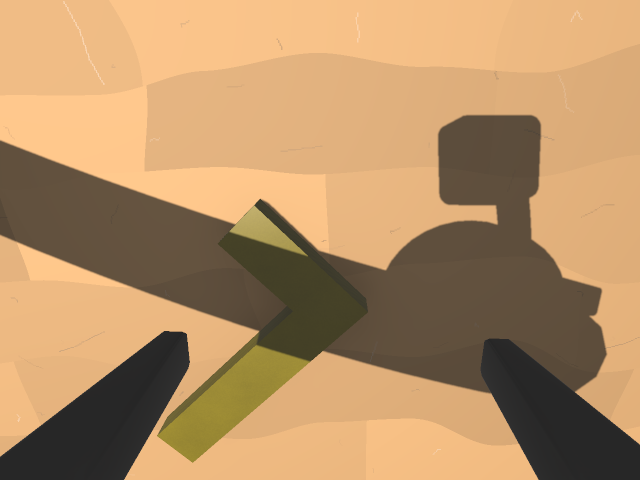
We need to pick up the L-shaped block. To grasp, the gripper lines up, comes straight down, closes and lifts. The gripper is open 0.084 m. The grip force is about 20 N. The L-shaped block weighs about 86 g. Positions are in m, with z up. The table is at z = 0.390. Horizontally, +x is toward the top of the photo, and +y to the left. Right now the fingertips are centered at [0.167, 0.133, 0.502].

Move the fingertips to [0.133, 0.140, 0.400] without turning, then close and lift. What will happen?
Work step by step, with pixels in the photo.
Open fingertips: [247, 299] and [399, 302]
Their height above the table: 0.010 m
Way in: clear.
The fingers overlap it by 0.007 m from their tips.
Width at the pads: 0.048 m
Once gripped, the pads press on it about 20° from head-on.
Weight: about 86 g
Center of mass: [262, 341], 0.042 m horizontally from the middle of where it's gripped
The pads can hold that.
Answer: It's held firmly, and lifts cleanly.

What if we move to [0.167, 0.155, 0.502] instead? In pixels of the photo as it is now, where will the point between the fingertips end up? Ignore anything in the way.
[257, 350]

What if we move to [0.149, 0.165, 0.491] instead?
[237, 380]
